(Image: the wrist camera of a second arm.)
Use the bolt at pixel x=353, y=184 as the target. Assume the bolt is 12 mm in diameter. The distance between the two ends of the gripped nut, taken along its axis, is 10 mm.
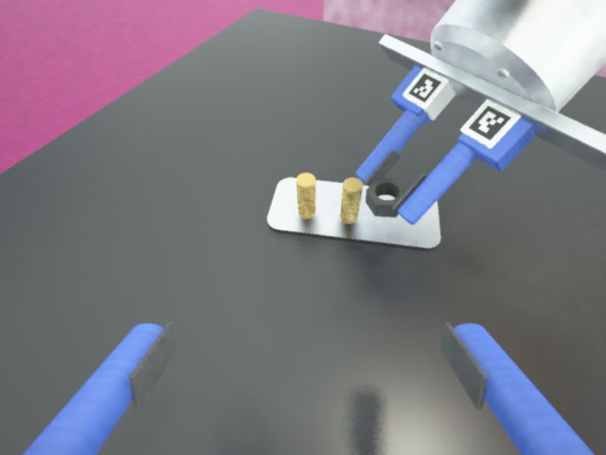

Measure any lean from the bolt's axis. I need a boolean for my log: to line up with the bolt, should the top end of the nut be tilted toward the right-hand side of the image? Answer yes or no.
yes
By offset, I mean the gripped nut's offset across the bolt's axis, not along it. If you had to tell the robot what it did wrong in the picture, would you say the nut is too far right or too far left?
I'd say it's too far right.
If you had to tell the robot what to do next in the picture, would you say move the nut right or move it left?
I'd say move it left.
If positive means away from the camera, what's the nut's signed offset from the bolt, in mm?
-12 mm
